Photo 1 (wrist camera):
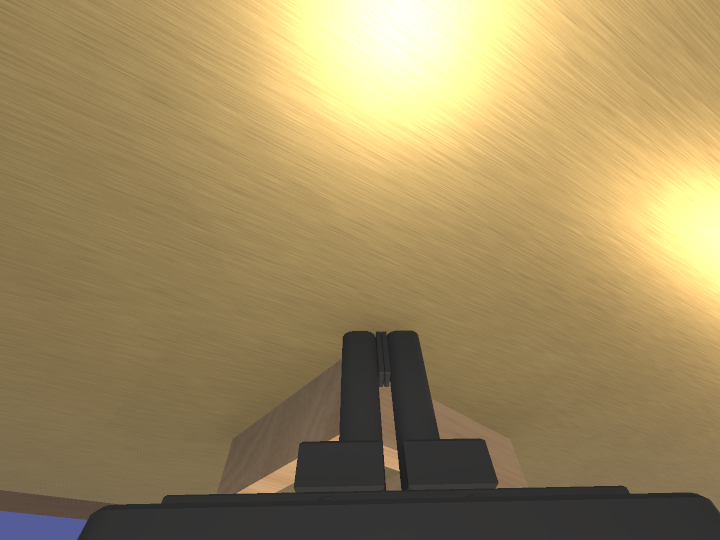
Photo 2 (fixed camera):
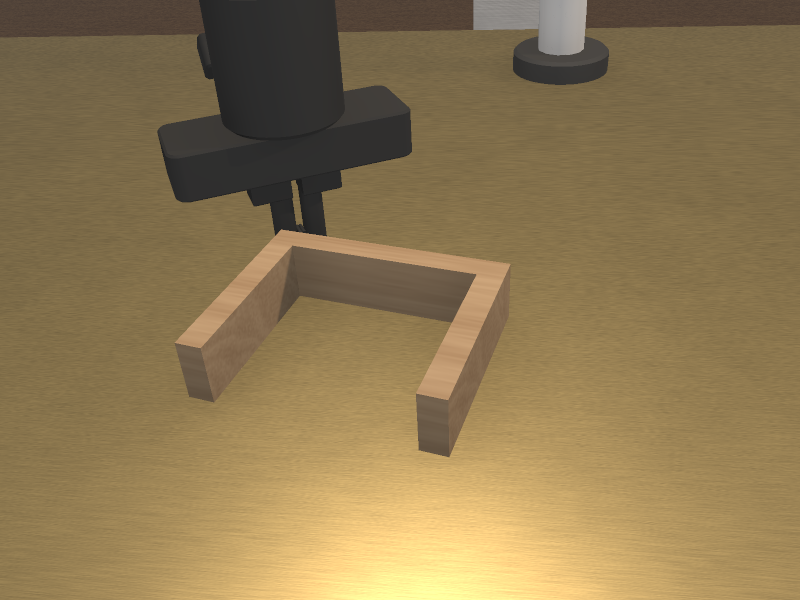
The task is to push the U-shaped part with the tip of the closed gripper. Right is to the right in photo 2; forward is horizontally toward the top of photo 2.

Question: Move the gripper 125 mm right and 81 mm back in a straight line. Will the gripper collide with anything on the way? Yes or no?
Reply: Yes
